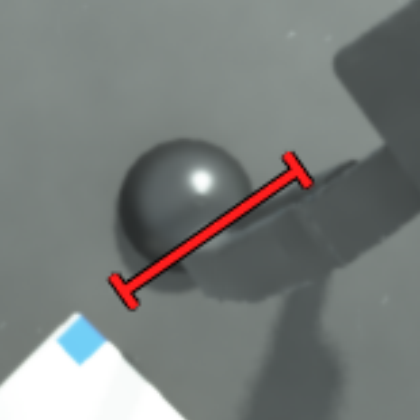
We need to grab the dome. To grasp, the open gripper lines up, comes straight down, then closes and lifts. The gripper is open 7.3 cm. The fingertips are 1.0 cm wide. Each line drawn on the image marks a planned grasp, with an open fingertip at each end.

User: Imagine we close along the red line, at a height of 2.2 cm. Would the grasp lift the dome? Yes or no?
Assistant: No
